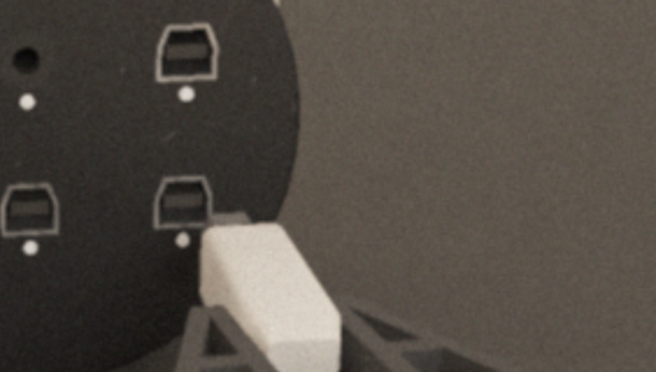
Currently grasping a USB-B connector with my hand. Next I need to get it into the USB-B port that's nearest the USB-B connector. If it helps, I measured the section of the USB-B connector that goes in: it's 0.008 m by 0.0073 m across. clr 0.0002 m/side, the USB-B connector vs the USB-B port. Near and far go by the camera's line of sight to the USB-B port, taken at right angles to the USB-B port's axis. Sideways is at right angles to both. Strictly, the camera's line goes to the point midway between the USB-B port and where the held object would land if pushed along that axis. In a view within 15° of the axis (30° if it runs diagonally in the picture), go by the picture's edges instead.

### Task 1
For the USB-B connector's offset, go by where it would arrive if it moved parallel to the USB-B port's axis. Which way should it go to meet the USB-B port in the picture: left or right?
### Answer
Left

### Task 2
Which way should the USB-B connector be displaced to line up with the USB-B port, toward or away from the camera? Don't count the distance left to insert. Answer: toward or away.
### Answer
toward
